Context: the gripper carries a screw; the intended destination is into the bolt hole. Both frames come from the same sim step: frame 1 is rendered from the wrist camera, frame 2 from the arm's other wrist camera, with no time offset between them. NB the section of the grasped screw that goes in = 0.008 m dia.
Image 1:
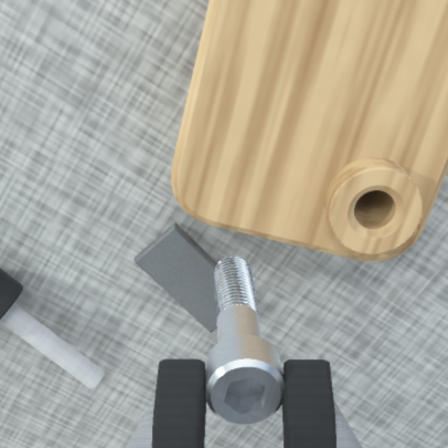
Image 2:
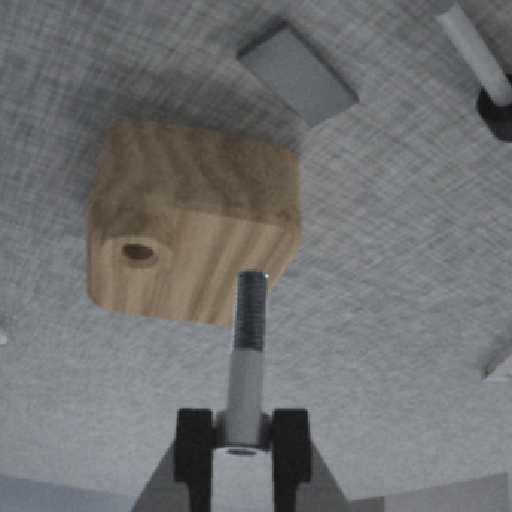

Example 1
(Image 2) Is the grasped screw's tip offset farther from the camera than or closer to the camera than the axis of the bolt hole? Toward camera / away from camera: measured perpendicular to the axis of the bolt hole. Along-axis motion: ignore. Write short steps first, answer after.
Image 2: leading end at (253, 277), bolt hole at (136, 256)
Image 1: leading end at (232, 272), bolt hole at (376, 212)
Let g be the gap along the axis, d the offset away from image 2's camera, and s the offset to the right in image 2
s ≈ 30.2 mm
In image 2 it looks 0.8 mm out along the axis: 0.85 g + 0.52 d - 0.06 s = 0.8
In image 1 it looks -2.9 mm out along the axis: 0.41 g - 0.72 d - 0.55 s = -2.9
Solving: g = 10.9 mm, d = -12.8 mm
=> Closer
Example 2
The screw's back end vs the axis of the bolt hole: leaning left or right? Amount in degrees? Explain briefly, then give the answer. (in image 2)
Leading end at (253, 277)
30 mm back along its center line: (245, 395)
If it were straight, that would be at (251, 396)
The difference has a component of 5.9 px left
At about 4.55 px/mm, that's 5.9 / 4.55 = 1.3 mm
Its back end leans asin(1.3 / 30) = 2° that way, so its leading end points right
=> 2° left
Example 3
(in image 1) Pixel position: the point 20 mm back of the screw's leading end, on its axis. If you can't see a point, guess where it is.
(237, 320)
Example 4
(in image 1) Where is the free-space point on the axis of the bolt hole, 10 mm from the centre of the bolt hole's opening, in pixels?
(385, 230)
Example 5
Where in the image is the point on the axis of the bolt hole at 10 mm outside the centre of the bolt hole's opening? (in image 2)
(131, 288)
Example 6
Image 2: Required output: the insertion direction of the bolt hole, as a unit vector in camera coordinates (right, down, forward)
[0.02, -0.91, 0.41]
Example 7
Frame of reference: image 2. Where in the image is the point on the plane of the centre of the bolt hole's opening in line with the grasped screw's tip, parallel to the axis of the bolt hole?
(253, 239)
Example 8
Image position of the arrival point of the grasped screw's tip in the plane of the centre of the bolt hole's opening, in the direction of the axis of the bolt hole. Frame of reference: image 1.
(232, 250)
